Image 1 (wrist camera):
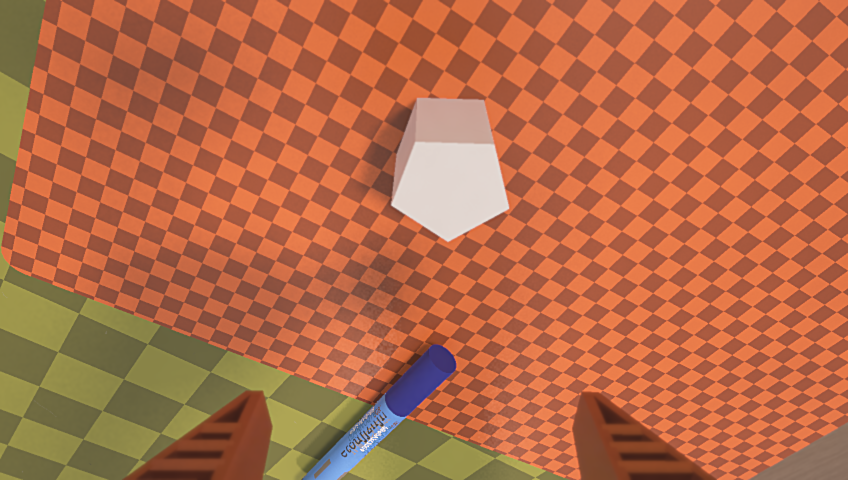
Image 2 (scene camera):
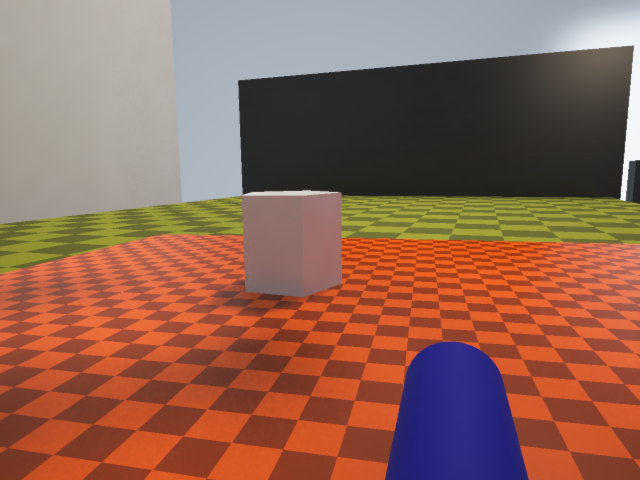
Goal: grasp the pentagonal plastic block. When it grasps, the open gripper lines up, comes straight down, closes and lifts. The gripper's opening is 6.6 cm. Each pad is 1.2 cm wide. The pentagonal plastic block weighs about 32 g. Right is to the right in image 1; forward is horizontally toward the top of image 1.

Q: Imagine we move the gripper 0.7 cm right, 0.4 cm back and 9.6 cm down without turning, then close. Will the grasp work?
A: Yes.

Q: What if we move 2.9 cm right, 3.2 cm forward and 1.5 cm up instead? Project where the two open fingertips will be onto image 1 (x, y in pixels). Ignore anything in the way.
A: (396, 361) and (820, 363)

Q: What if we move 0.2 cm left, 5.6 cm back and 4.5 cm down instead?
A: (319, 402) and (512, 403)

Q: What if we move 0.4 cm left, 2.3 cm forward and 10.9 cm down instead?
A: (320, 111) and (506, 111)

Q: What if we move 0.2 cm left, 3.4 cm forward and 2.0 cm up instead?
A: (184, 378) and (635, 380)

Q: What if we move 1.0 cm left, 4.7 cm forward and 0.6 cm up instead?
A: (144, 245) and (573, 246)

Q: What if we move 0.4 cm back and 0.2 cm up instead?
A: (268, 428) and (576, 429)

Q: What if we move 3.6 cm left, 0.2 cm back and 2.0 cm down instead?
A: (143, 343) and (411, 344)
